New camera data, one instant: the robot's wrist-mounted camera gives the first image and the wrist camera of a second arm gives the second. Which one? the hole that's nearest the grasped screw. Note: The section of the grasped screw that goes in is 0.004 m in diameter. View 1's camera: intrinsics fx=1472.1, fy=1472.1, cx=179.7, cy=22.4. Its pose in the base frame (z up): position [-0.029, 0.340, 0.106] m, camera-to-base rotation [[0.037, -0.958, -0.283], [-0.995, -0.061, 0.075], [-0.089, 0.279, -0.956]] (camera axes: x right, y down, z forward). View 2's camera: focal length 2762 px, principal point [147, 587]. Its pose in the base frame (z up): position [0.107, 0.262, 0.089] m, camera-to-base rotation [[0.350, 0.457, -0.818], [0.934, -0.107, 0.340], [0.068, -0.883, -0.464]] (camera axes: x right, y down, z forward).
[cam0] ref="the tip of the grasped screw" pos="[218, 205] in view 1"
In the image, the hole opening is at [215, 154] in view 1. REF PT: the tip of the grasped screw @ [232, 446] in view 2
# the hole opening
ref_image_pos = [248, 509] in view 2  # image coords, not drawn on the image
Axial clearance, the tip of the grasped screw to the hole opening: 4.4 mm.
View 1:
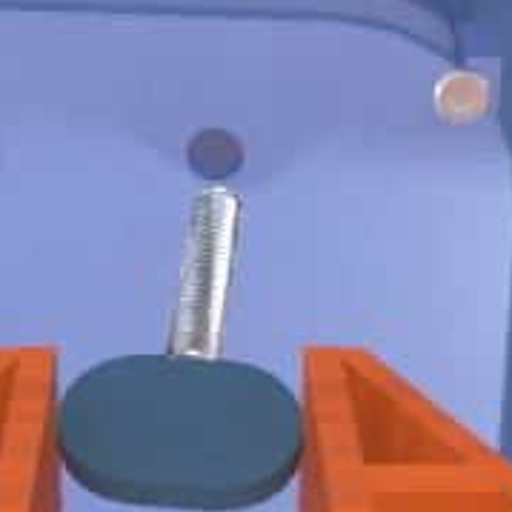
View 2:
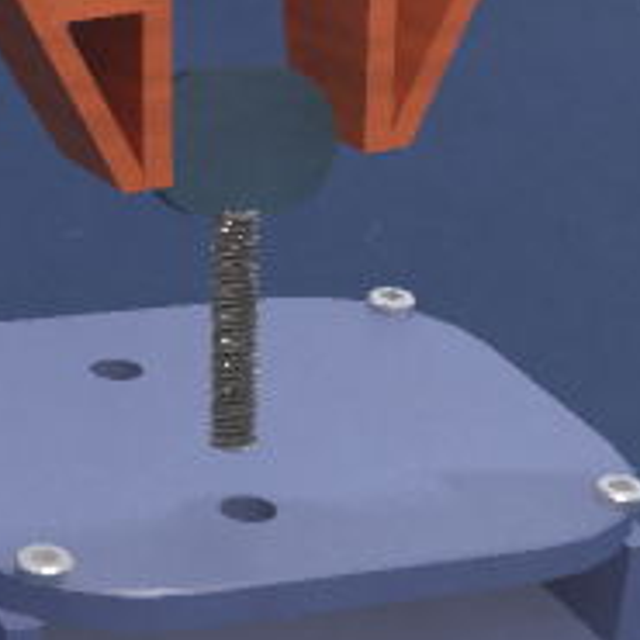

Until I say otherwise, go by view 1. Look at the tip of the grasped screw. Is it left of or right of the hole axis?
right

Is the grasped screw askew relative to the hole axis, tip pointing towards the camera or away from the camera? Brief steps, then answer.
If it were straight, the grasped screw would be seen about 24° from end-on
It's seen about 38° from end-on
Its tail end leans 38 - 24 = 14° away from the camera, so its tip points towards the camera
Answer: towards

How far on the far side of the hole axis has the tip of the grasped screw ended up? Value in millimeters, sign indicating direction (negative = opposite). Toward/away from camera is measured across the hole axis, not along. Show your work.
View 1: tip at [218, 205], hole at [215, 154]
View 2: tip at [232, 446], hole at [248, 509]
Let g be the gap along the axis, d the offset away from view 1's camera, and s the offset to the right in view 1
s ≈ 1.0 mm
In view 1 it looks 4.0 mm out along the axis: 0.37 g + 0.93 d - 0.01 s = 4.0
In view 2 it looks 4.8 mm out along the axis: 0.9 g + 0.41 d - 0.14 s = 4.8
Solving: g = 4.3 mm, d = 2.6 mm
Answer: +2.6
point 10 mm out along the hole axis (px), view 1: [206, 202]
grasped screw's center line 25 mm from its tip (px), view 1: [178, 439]
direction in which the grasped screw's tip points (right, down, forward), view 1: [0.13, -0.51, 0.85]
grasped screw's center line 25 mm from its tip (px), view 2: [236, 131]
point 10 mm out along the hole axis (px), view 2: [259, 394]
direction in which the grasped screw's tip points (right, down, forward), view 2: [-0.01, 0.97, 0.23]
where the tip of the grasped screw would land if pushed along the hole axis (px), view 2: [228, 495]
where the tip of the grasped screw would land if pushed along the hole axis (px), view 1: [221, 184]
